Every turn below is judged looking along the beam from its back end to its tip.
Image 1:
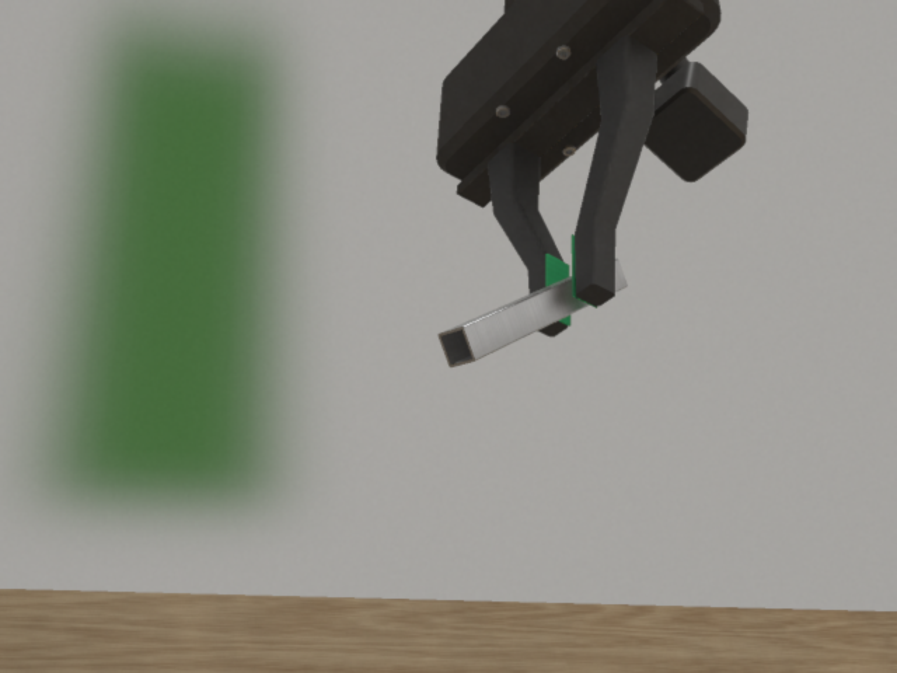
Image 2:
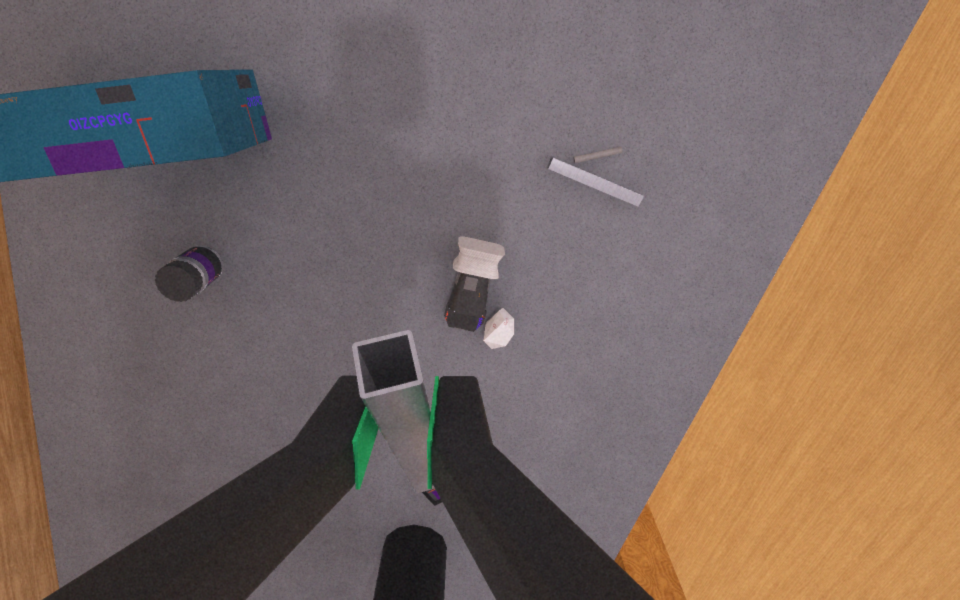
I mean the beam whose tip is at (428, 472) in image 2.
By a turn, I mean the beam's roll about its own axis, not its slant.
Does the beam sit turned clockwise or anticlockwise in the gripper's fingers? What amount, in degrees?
15° anticlockwise
